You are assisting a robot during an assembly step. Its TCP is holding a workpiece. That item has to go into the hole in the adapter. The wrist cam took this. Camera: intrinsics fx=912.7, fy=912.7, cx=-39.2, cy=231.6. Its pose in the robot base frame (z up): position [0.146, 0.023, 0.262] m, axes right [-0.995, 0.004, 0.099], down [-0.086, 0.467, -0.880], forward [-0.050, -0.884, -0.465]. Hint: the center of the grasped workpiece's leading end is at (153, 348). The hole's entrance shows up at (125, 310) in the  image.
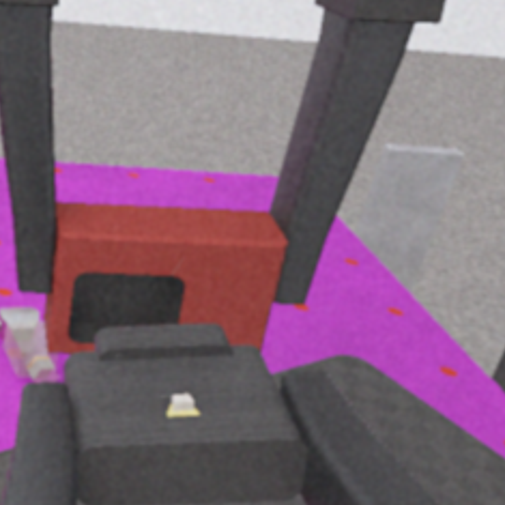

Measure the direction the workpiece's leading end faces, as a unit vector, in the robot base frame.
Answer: [-0.02, -1.00, -0.01]
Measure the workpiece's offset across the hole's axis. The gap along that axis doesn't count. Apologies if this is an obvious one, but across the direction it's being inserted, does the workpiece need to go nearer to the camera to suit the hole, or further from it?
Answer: further
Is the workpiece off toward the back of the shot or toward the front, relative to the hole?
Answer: Toward the front
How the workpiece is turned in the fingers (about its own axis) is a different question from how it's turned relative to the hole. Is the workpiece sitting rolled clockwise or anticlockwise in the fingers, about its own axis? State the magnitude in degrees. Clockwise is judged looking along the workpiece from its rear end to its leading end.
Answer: 0.0°
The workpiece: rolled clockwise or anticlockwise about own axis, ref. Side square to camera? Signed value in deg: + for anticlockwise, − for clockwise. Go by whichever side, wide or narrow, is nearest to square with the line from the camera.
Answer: -14.9
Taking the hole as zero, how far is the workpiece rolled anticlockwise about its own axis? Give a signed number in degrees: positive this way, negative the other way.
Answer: 6.1
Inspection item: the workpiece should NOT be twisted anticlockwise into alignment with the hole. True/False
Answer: True
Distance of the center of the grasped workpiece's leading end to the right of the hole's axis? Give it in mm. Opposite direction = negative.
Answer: 3.3
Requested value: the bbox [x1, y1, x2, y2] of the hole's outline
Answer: [66, 271, 187, 347]
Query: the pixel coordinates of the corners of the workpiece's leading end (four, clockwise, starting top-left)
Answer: (116, 326), (192, 323), (189, 369), (115, 372)
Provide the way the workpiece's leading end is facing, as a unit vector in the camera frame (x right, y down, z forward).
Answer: [0.02, -0.46, 0.89]
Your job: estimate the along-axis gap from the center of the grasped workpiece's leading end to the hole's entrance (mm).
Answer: 29.7 mm
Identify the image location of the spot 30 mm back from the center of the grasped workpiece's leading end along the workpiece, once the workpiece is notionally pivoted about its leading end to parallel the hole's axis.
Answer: (185, 458)
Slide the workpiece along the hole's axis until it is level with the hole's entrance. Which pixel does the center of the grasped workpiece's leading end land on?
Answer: (130, 269)
